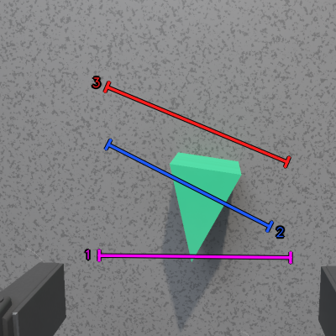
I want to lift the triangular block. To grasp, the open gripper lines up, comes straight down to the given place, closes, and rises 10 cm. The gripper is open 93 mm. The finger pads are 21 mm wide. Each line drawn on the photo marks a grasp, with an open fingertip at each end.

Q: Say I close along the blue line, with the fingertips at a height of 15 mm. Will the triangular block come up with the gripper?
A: Yes.
